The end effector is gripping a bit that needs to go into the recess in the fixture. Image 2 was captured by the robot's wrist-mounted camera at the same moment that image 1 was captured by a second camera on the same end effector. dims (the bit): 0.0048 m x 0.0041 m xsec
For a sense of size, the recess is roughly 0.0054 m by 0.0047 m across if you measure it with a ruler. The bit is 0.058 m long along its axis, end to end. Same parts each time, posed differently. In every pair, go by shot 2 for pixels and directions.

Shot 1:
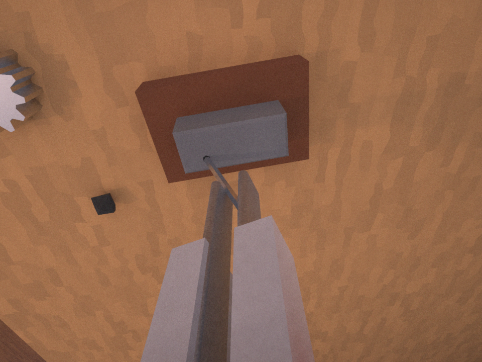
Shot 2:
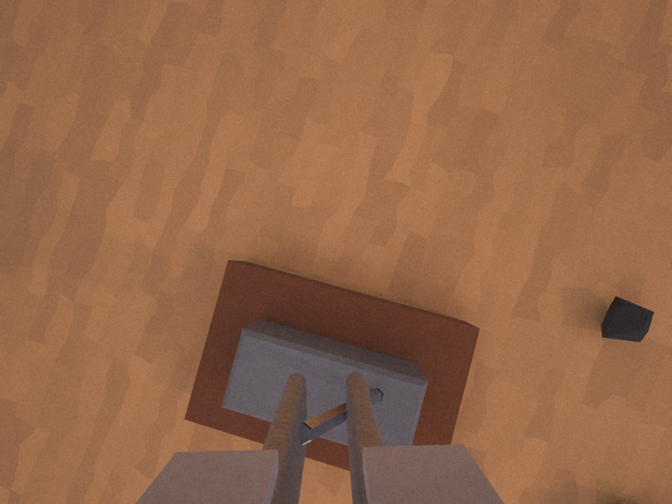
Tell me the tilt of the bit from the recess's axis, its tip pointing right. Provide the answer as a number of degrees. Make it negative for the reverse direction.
16.7
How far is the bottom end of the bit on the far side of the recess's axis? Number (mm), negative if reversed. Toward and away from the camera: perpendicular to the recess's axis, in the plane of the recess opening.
0
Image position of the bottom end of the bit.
(376, 395)
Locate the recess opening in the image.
(376, 395)
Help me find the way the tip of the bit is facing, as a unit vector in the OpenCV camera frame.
[0.37, 0.21, 0.91]

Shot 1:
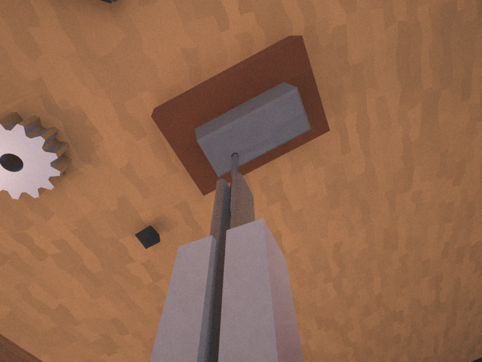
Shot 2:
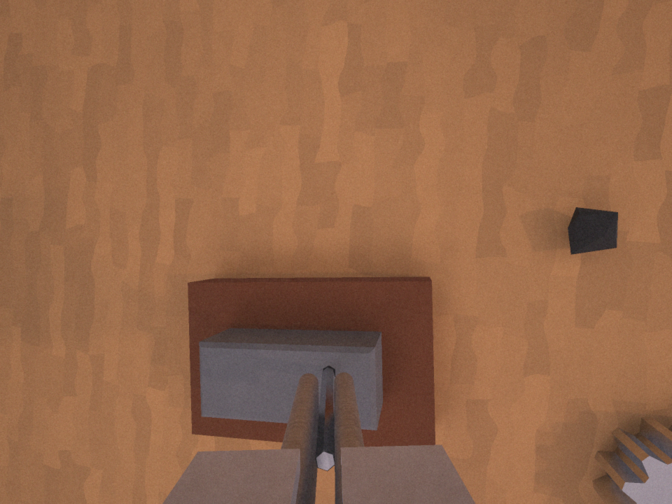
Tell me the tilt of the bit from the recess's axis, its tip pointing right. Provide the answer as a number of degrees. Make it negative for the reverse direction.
-12.6
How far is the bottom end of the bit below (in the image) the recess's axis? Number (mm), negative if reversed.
0
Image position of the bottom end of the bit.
(328, 373)
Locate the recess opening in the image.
(329, 372)
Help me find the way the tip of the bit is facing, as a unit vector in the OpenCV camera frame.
[-0.01, 0.01, 1.00]
